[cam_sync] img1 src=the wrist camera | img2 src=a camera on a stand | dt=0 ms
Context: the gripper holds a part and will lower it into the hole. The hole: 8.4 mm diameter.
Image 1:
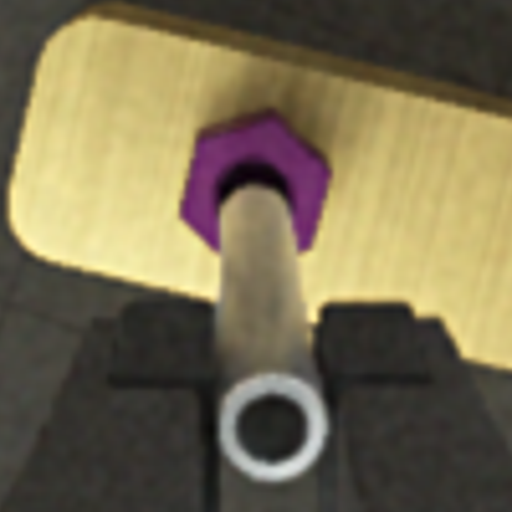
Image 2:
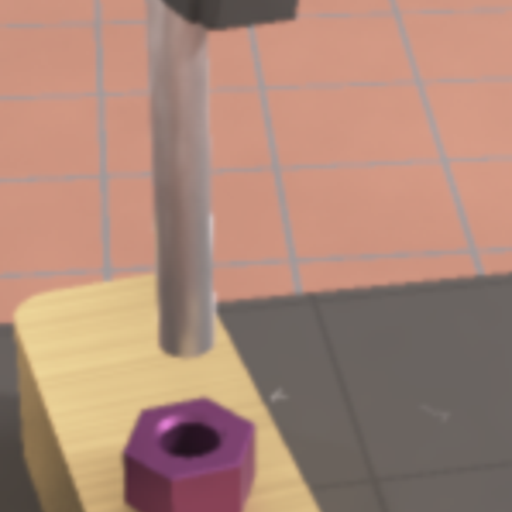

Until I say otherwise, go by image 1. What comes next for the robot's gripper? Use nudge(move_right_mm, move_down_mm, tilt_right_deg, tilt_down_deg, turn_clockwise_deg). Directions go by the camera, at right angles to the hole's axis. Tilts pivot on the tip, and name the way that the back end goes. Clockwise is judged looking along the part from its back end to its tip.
nudge(0.0, 0.2, -1, 0, 0)
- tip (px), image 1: [255, 221]
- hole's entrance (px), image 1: [254, 196]
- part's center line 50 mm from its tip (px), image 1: [265, 344]
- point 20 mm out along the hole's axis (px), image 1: [255, 231]
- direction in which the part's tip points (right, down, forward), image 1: [-0.09, -0.18, 0.98]
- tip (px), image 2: [186, 342]
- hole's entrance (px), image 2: [189, 435]
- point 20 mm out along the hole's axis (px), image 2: [187, 316]
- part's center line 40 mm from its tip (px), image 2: [178, 79]
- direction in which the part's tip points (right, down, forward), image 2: [-0.04, 0.88, 0.47]
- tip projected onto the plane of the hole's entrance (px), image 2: [188, 435]
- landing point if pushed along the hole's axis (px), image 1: [254, 194]
